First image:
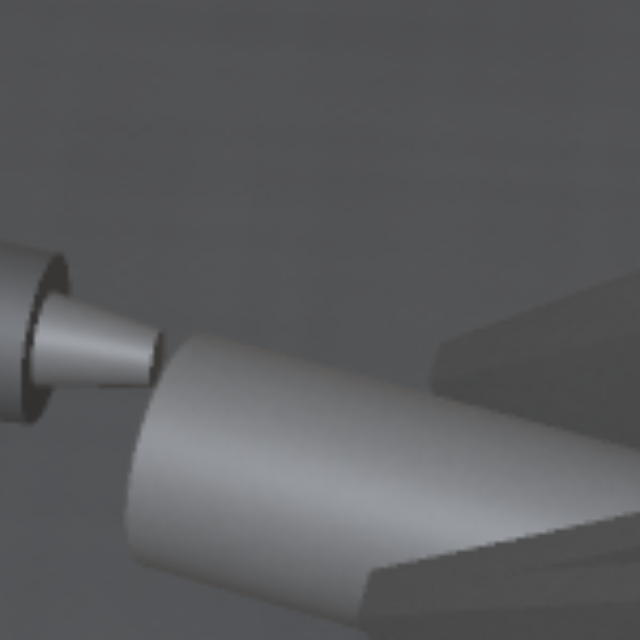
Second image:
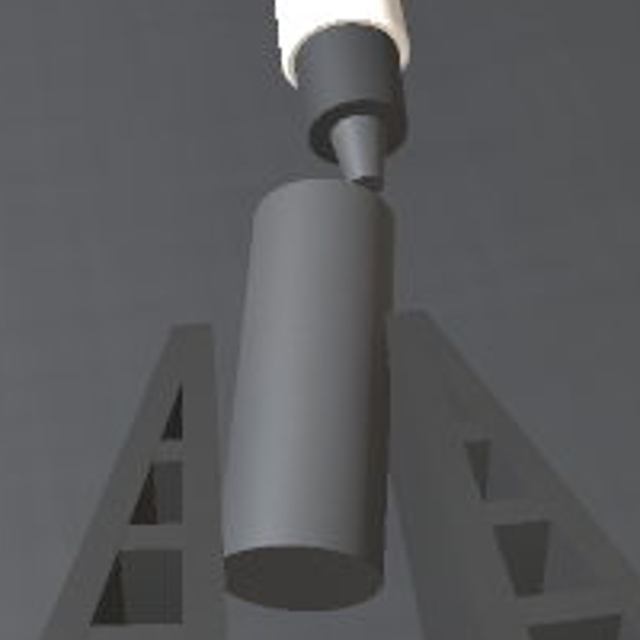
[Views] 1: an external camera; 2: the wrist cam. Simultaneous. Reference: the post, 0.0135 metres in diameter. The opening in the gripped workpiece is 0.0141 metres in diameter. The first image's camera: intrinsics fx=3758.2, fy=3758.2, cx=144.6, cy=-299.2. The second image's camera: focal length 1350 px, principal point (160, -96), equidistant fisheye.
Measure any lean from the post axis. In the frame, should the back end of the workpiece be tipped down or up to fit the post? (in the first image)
up

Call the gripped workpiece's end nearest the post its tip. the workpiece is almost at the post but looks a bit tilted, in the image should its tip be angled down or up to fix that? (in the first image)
its tip should be angled down.

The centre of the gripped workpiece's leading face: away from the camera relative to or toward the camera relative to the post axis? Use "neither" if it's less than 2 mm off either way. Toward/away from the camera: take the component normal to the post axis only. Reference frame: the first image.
neither

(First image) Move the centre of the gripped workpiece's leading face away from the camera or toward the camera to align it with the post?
away

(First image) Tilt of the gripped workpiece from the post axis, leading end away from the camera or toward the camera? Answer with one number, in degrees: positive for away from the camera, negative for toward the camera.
7

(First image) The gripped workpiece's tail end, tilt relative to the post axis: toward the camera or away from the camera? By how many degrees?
toward, 7°
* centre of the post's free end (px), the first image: (157, 358)
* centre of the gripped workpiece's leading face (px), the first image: (170, 447)
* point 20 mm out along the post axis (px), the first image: (436, 408)
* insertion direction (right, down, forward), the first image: [-0.96, -0.13, 0.23]
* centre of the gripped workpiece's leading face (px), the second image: (324, 222)
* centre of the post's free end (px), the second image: (366, 186)
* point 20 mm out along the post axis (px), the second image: (387, 329)
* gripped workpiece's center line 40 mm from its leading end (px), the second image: (302, 531)
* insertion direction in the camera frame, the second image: [-0.01, -0.63, 0.78]
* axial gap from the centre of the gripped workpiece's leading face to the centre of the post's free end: 2 mm
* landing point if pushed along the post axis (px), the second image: (322, 207)
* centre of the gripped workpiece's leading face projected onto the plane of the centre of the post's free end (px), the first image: (139, 442)

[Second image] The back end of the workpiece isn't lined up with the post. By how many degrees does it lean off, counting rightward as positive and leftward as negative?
-8°
